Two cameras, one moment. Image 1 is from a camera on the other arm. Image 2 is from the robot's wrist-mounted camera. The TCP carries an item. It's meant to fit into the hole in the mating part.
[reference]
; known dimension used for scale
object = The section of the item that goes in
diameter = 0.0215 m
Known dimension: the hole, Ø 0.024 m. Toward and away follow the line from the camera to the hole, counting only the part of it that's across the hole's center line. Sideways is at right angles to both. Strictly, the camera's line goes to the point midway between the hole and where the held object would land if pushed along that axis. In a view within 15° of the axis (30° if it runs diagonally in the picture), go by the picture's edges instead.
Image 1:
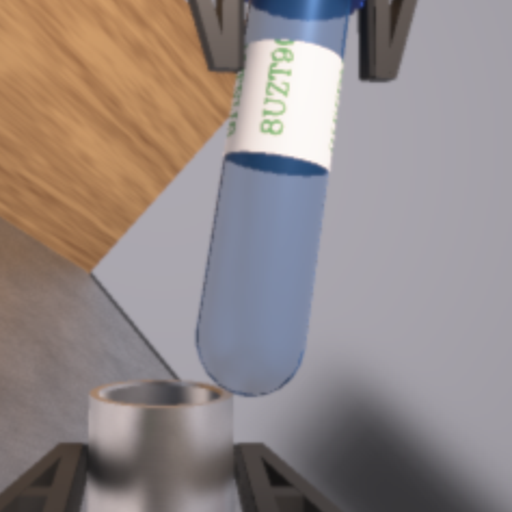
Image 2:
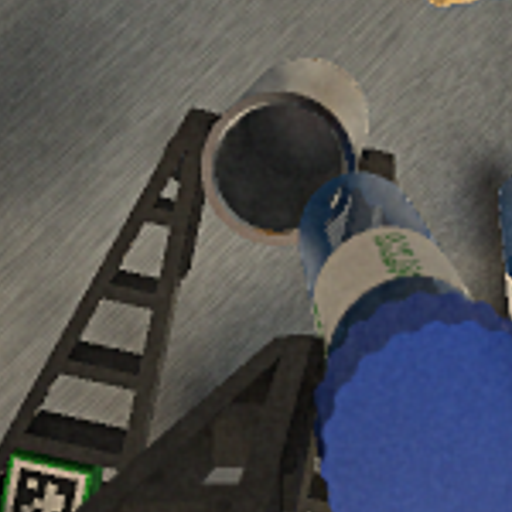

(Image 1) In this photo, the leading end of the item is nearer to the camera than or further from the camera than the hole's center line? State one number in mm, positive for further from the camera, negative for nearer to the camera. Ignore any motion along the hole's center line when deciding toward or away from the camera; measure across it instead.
-5.0
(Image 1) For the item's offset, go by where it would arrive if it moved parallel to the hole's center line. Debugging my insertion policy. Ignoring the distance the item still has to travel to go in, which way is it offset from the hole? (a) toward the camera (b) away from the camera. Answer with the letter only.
a
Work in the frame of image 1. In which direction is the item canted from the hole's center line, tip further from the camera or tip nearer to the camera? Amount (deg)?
Nearer, 3.3°
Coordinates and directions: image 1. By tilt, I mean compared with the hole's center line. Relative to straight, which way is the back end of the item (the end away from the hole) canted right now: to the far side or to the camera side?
Far side
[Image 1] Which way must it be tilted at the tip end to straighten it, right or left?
right
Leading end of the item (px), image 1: (241, 394)
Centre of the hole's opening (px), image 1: (161, 392)
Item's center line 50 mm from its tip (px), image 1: (278, 144)
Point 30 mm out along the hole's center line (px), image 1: (161, 241)
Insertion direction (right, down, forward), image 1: [0.00, 0.99, -0.14]
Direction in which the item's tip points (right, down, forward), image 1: [-0.17, 0.97, -0.19]
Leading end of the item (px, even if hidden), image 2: (352, 218)
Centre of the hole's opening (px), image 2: (278, 168)
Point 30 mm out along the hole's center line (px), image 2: (253, 212)
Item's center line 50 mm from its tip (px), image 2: (390, 310)
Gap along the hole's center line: 0.7 mm
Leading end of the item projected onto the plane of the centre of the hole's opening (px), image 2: (352, 217)
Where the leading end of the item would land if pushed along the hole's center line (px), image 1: (241, 398)
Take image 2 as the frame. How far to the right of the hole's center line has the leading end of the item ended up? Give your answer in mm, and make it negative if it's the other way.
16.3
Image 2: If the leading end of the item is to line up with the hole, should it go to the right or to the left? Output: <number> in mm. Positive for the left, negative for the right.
16.3
